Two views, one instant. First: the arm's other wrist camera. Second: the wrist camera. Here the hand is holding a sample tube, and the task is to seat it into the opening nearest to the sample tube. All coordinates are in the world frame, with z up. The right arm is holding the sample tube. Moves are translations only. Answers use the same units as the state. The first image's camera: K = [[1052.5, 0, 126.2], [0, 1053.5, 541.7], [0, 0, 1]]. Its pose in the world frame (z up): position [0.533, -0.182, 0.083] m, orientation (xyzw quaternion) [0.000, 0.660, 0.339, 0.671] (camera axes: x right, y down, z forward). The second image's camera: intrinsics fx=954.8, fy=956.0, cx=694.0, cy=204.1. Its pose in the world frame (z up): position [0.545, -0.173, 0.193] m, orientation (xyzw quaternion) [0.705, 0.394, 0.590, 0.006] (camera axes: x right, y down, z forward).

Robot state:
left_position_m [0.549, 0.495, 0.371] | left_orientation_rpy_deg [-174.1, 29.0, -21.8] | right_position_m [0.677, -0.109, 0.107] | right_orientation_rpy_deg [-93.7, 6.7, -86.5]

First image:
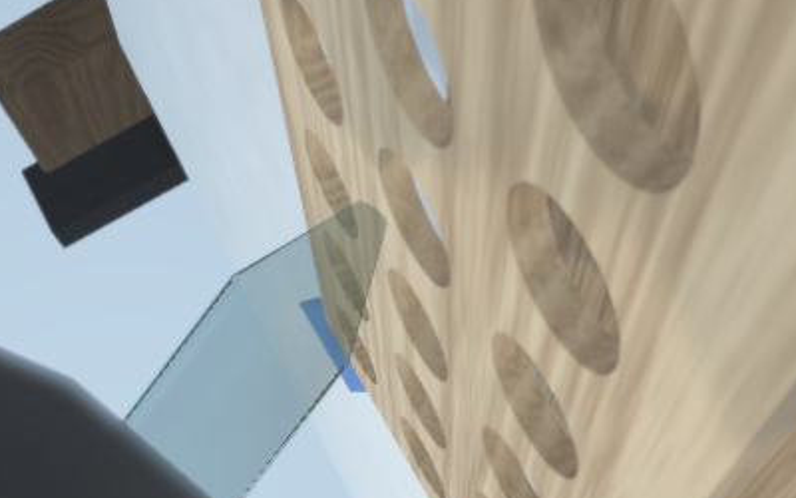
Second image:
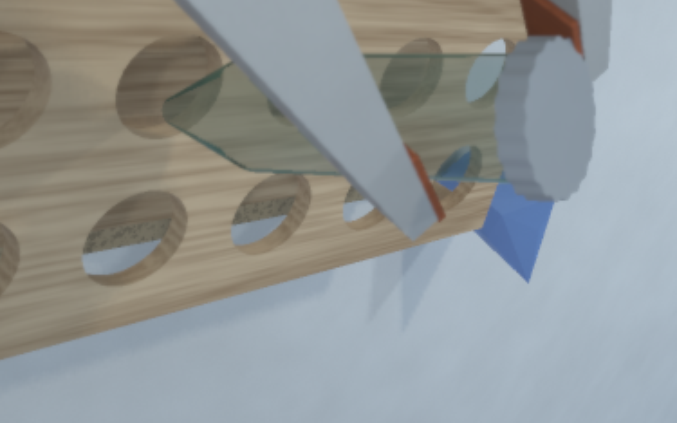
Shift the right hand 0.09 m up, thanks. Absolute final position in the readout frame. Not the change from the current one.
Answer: [0.677, -0.109, 0.197]
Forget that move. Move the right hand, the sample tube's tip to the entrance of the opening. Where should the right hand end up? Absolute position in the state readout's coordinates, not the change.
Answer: [0.677, -0.105, 0.102]
